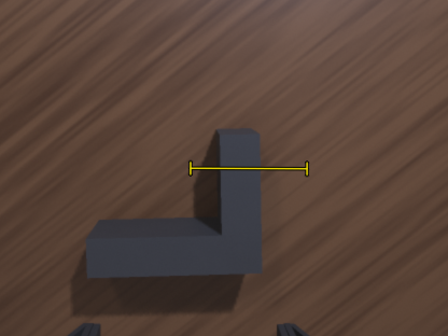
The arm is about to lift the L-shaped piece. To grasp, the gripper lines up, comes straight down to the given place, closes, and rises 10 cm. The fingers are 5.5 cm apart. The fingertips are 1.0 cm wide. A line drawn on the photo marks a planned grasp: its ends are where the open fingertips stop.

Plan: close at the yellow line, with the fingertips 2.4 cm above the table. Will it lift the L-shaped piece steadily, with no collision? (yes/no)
yes
